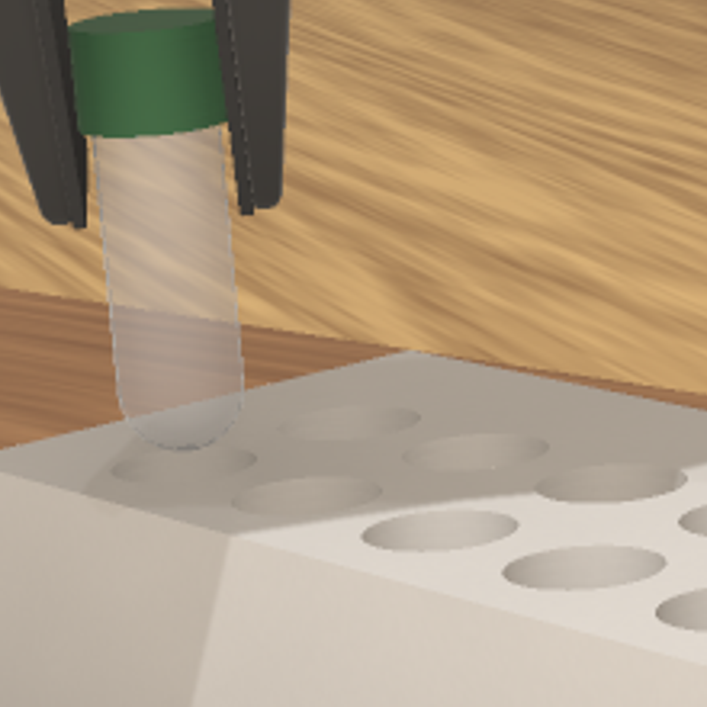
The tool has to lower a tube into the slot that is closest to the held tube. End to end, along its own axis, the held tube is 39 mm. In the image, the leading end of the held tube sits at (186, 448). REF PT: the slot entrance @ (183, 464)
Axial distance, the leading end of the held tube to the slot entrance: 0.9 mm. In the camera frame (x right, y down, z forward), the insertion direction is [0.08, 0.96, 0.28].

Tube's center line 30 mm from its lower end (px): (155, 121)
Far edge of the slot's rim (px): (182, 447)
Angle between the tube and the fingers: 30°
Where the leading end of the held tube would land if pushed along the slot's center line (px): (187, 458)
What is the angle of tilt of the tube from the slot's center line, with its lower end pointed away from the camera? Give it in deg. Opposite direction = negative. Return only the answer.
0
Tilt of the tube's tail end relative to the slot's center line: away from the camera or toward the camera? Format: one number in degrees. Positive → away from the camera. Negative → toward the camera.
0
